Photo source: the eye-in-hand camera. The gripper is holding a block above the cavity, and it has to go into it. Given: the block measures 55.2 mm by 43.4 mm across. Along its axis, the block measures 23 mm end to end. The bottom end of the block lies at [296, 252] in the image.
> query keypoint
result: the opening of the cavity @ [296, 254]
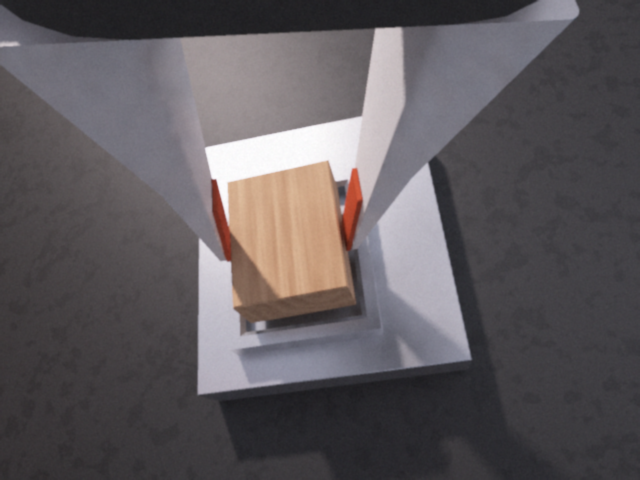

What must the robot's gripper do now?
It's lined up and straight, so push it straight in.
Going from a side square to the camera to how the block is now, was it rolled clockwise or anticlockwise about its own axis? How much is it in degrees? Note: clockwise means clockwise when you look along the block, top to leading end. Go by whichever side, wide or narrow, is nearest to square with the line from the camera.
Clockwise, 23°
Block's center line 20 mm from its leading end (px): [284, 232]
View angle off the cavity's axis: 26°
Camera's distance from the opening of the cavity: 21.2 cm
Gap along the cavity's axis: 0 mm
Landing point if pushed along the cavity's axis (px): [296, 252]
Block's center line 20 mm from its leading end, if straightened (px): [284, 232]
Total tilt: 0°
